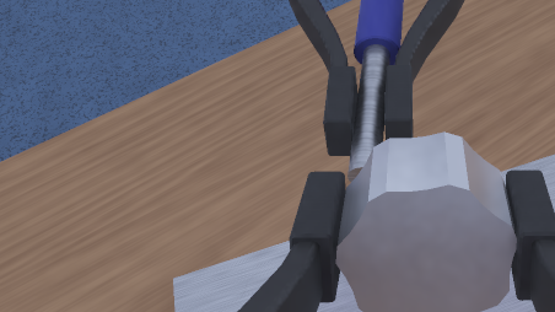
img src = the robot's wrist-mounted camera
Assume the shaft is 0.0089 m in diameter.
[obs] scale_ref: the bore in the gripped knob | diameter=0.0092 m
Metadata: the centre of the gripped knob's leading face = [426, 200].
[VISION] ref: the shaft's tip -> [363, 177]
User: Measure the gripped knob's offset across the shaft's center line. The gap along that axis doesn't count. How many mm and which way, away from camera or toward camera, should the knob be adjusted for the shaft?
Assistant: 27.6 mm away from the camera.
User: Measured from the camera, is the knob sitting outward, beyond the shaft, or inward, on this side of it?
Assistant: Inward
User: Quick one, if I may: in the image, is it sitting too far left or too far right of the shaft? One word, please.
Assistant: right
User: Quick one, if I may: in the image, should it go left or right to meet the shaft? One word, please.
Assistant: left
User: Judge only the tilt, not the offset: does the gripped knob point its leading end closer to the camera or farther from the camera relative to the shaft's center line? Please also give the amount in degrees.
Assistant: Farther, 20 deg
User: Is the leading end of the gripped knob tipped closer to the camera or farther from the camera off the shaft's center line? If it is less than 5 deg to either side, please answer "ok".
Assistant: Farther
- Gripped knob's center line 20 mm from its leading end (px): [428, 261]
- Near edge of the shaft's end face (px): [364, 167]
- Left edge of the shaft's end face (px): [347, 176]
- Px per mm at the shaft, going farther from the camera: 2.2
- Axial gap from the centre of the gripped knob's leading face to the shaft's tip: 26.1 mm
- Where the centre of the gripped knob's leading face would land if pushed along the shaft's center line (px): [427, 113]
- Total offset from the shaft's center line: 31.7 mm
